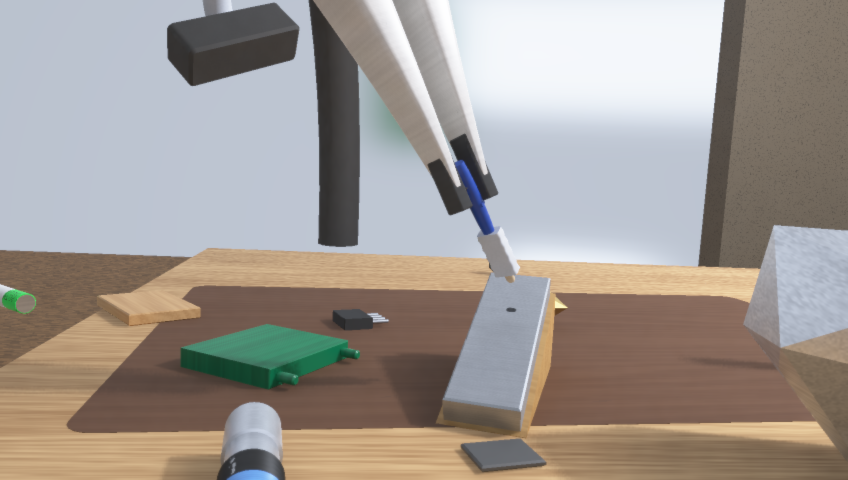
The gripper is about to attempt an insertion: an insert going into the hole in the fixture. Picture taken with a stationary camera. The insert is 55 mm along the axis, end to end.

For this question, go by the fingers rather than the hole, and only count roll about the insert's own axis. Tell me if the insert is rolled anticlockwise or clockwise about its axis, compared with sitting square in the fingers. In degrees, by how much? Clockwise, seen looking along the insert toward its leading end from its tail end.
Hard to tell from this view: somewhere between 3° clockwise and 43° anticlockwise. A closer look or another angle would help.
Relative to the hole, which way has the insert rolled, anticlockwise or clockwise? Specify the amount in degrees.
Can't tell exactly from this view: somewhere between 30° clockwise and 16° anticlockwise. I'd look again from closer, or from another side.
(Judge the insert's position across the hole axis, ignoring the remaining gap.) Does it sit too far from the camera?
Yes.
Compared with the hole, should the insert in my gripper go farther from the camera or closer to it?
It should go closer to the camera.
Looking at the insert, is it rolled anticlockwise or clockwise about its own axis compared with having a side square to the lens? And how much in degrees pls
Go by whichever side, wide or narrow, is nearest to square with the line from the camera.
Can't tell exactly from this view: somewhere between 57° clockwise and 11° clockwise. A closer look or another angle would help.
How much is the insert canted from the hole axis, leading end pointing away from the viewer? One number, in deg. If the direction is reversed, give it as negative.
3
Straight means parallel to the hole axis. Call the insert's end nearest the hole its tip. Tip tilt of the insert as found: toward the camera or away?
As found, the tip is tilted 3° away from the camera.
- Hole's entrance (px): (511, 309)
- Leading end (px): (511, 281)
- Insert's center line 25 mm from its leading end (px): (488, 230)
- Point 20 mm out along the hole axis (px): (511, 266)
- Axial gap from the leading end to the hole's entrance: 11.6 mm
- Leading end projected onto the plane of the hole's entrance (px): (511, 306)
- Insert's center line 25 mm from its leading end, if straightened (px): (512, 224)
